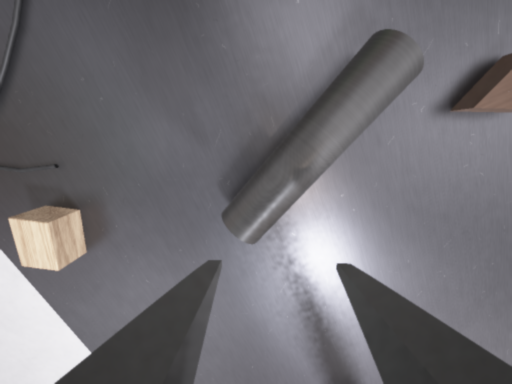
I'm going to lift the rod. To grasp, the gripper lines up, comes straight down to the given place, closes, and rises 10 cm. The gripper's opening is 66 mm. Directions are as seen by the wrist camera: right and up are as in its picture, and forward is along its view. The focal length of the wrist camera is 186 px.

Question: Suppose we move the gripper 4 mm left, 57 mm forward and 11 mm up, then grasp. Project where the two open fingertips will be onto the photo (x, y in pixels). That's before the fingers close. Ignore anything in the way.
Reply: [229, 226] and [304, 227]

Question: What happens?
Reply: It slips out as the fingers close.

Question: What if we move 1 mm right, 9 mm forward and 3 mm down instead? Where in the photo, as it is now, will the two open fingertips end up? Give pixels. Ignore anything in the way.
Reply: [226, 261] and [331, 264]

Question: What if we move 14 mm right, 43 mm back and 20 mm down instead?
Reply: [239, 363] and [430, 372]

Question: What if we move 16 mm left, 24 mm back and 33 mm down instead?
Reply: [176, 356] and [322, 362]

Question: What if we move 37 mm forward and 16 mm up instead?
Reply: [230, 224] and [315, 226]
